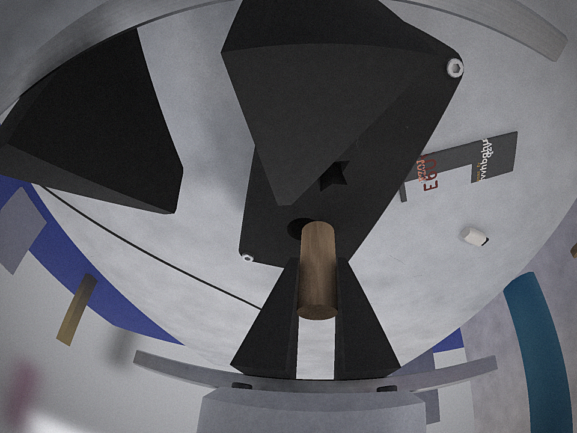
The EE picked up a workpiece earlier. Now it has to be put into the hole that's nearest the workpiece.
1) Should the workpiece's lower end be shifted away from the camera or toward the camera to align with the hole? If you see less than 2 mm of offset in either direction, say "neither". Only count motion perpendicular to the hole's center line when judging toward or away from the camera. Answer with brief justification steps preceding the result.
Tip at (317, 232), hole at (304, 230)
Gap along the axis ≈ 0.2 mm
Pushed straight in, it lands at (317, 232)
Its miss has a component of 2.0 px away from the camera
Scale that way ≈ 1.52 px/mm
Offset = 2.0 / 1.52 = 1.3 mm
=> neither
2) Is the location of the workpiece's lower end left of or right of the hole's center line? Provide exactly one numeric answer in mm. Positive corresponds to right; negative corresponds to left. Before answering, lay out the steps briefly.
Tip at (317, 232), hole at (304, 230)
Gap along the axis ≈ 0.2 mm
Pushed straight in, it lands at (317, 232)
Its miss has a component of 13.9 px right
Scale that way ≈ 2.27 px/mm
Offset = 13.9 / 2.27 = 6.1 mm
=> 6.1
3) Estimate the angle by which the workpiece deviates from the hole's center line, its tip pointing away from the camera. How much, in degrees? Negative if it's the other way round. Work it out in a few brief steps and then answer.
If it were straight, the workpiece would be seen about 48° from end-on
It's seen about 48° from end-on
Its back end leans 48 - 48 = 0°
=> 0
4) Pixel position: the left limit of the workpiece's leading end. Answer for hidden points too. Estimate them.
(301, 232)
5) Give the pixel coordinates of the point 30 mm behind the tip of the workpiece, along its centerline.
(317, 293)
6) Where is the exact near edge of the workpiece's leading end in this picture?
(318, 221)
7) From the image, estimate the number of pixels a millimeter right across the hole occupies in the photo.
2.3
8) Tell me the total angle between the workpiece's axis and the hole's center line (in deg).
0°
